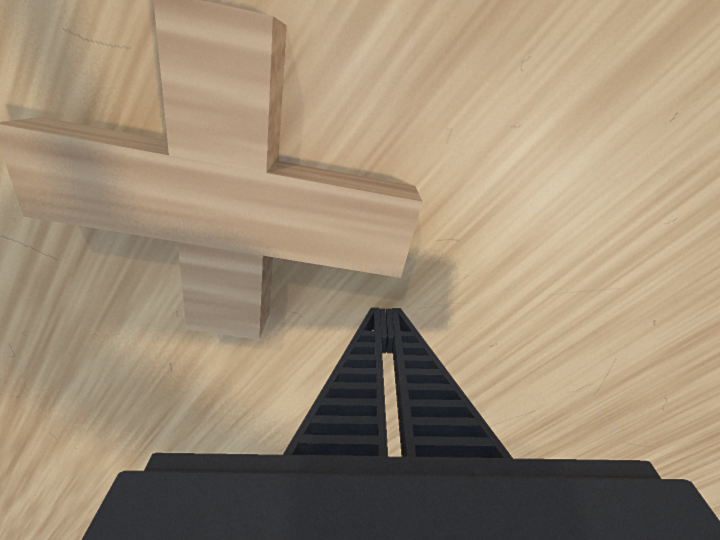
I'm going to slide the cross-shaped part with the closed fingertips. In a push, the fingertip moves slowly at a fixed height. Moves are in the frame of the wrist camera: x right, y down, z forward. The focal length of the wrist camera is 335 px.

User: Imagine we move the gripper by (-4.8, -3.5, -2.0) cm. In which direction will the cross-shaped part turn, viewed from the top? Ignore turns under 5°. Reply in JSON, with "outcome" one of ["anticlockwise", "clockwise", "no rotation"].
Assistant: {"outcome": "no rotation"}

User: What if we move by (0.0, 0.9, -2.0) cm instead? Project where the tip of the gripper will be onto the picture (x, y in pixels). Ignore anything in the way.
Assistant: (389, 350)

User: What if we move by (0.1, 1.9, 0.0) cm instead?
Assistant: (386, 364)

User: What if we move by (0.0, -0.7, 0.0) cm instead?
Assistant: (385, 299)
